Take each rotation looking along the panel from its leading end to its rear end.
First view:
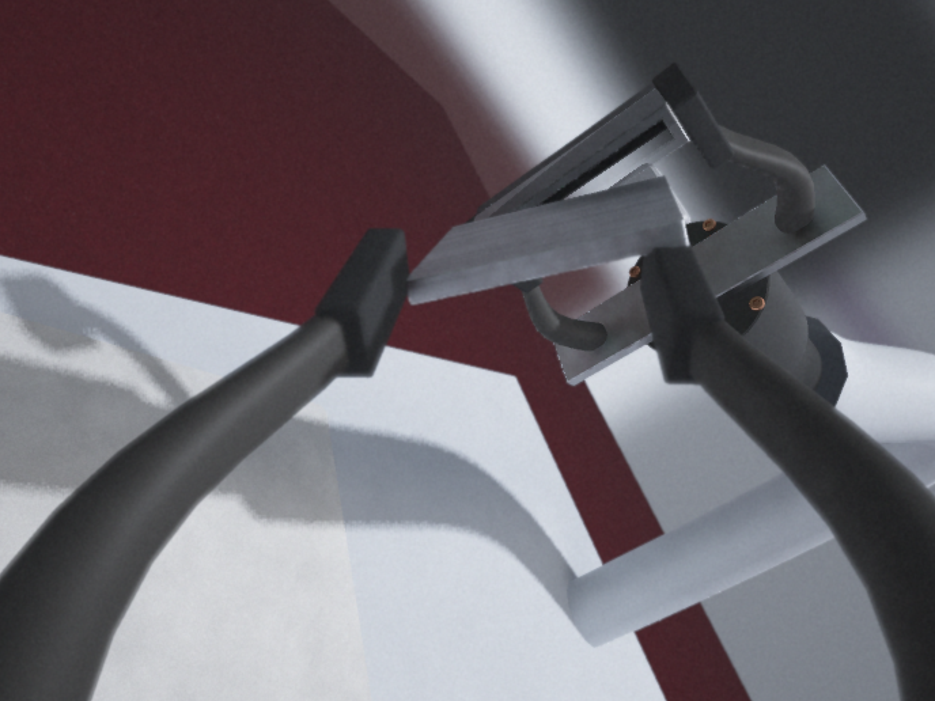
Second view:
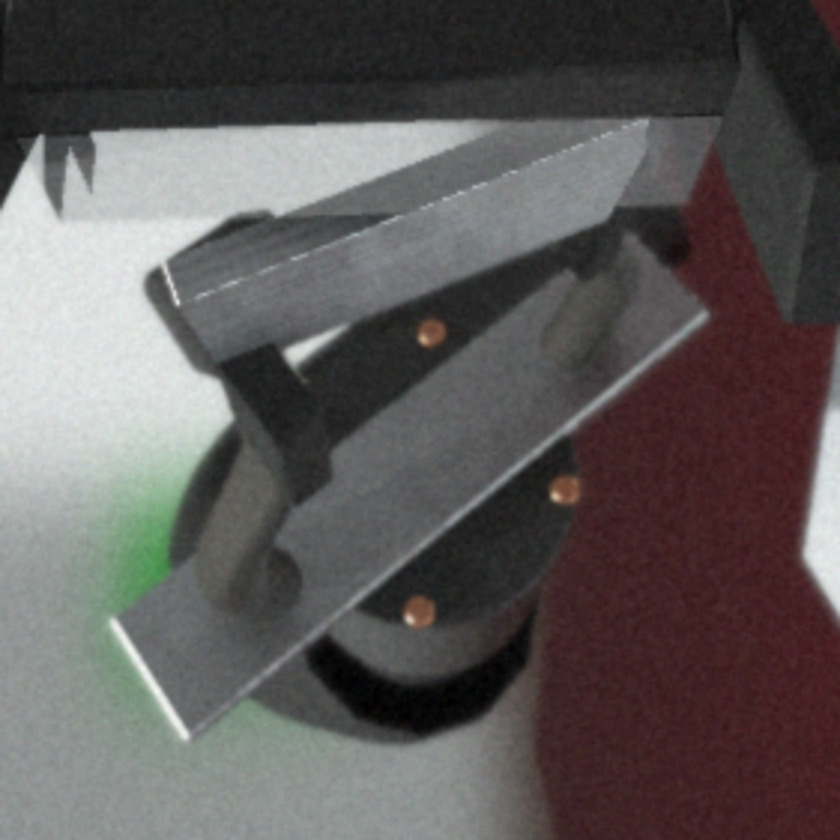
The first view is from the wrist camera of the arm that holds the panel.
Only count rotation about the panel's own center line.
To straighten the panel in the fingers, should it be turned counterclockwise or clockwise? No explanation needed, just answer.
counterclockwise
